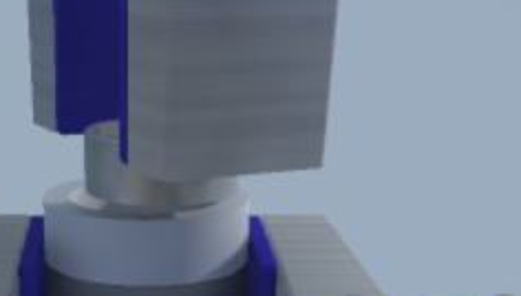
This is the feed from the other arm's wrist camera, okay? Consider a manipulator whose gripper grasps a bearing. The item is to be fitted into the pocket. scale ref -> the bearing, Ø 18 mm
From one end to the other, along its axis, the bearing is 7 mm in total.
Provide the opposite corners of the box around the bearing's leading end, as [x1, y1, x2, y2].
[85, 172, 238, 206]
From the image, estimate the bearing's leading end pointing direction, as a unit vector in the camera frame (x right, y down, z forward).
[0.00, 0.95, 0.31]
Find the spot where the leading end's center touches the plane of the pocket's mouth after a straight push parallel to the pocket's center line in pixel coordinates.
[161, 213]
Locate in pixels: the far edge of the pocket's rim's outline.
[146, 180]
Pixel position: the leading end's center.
[161, 188]
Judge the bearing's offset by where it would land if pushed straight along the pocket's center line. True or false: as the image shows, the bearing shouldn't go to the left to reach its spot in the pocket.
False
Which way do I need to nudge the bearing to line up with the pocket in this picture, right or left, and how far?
Left, 2 mm
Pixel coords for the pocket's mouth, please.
[146, 195]
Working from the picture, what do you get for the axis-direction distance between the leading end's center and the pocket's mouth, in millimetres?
3
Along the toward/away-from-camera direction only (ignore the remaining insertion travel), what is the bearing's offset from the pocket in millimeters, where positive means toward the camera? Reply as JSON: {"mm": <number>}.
{"mm": 10}
